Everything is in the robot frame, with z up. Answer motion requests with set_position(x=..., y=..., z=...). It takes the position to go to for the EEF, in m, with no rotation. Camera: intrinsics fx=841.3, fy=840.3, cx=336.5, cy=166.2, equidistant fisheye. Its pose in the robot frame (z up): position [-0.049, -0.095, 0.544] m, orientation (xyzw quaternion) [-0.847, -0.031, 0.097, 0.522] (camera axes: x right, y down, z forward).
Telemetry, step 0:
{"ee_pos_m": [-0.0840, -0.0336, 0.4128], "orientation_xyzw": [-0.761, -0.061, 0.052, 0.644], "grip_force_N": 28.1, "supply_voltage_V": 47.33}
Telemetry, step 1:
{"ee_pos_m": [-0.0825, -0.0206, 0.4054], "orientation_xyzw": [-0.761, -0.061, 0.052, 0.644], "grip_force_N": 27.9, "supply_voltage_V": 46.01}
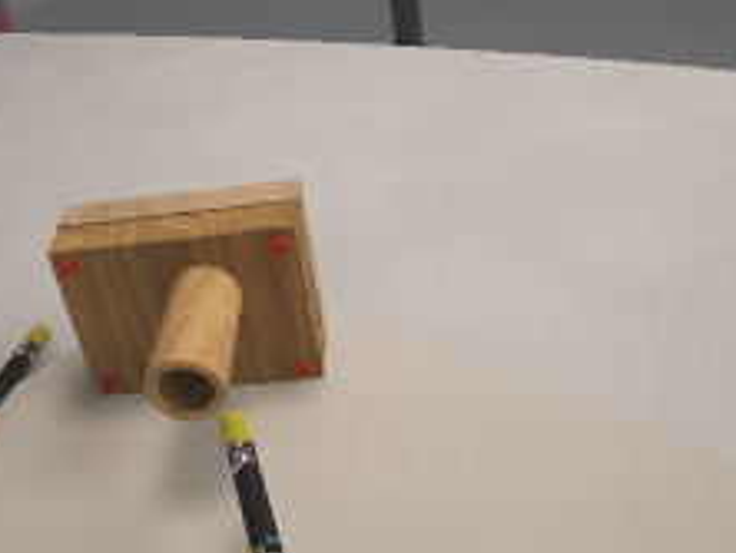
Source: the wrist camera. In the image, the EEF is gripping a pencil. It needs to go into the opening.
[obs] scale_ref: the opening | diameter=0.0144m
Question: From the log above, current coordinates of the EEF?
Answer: [-0.0825, -0.0206, 0.4054]

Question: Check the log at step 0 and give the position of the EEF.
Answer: [-0.0840, -0.0336, 0.4128]

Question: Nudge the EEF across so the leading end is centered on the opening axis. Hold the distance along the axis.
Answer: set_position(x=-0.0953, y=-0.0227, z=0.4070)
